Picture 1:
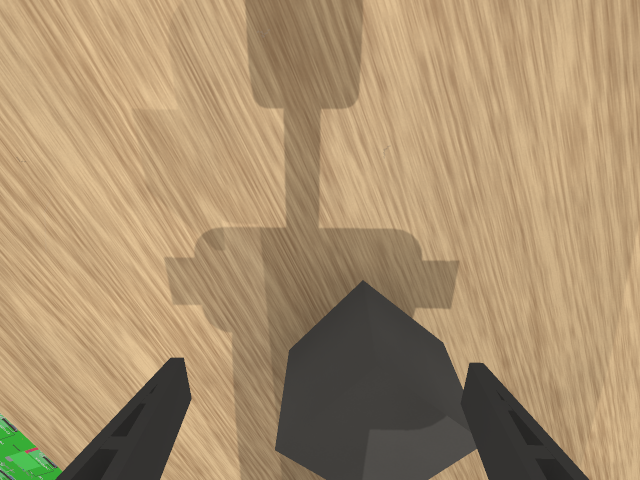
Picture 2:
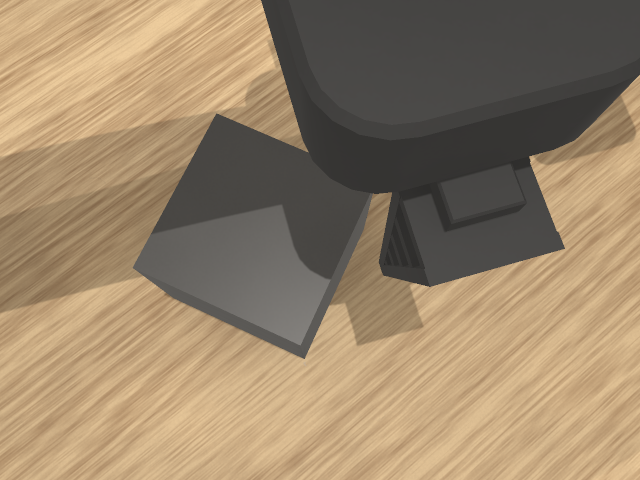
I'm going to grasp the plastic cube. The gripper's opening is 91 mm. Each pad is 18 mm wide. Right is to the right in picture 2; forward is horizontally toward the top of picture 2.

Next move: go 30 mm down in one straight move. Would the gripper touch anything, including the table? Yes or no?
No
